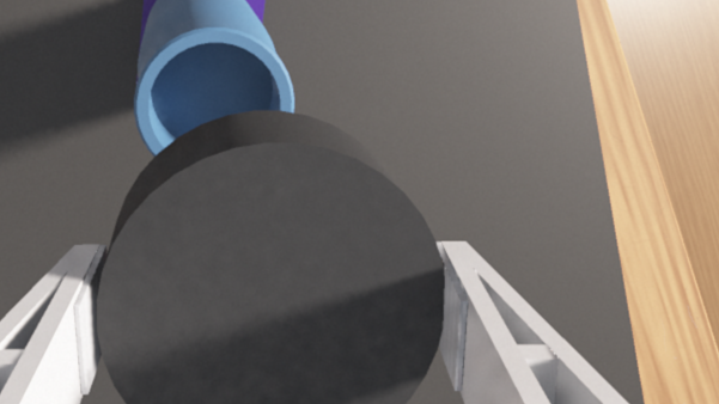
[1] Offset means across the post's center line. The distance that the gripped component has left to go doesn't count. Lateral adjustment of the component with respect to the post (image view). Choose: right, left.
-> Left
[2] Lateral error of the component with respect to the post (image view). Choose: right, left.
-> Right
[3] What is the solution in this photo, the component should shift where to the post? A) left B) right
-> A
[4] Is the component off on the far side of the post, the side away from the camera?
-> Yes
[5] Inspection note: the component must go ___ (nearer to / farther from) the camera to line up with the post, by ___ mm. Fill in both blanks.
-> Nearer to, 2.6 mm
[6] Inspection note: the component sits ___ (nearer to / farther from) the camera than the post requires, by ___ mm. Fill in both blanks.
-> Farther from, 2.6 mm
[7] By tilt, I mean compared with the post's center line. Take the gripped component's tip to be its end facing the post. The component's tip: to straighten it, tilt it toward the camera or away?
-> Toward, by 3°.
